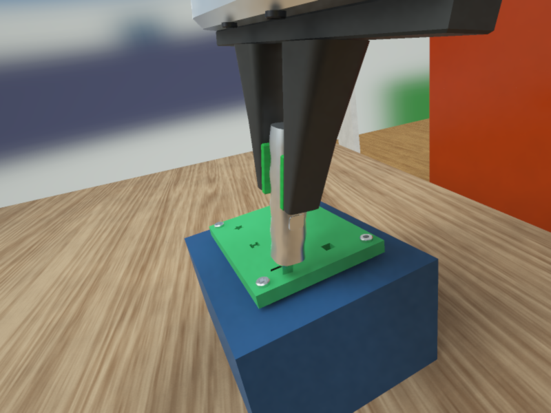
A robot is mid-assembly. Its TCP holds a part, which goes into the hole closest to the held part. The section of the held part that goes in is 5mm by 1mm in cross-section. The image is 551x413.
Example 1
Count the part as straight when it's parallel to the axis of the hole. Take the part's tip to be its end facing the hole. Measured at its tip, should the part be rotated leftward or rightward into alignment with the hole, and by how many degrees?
Rightward, 10°

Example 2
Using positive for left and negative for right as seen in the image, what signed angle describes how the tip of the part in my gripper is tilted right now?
10°

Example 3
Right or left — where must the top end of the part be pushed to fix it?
It must be pushed to the left.

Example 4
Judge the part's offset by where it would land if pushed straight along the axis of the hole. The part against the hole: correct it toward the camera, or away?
away

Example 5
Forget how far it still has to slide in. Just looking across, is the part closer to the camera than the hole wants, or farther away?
closer

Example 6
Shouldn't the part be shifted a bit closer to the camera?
No

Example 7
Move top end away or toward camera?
away

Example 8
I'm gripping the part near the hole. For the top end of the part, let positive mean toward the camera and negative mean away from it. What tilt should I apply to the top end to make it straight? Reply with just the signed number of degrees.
-5

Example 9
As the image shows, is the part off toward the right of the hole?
Yes

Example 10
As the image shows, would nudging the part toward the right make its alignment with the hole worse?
Yes

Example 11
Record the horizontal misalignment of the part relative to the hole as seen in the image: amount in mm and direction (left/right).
4.3 mm right
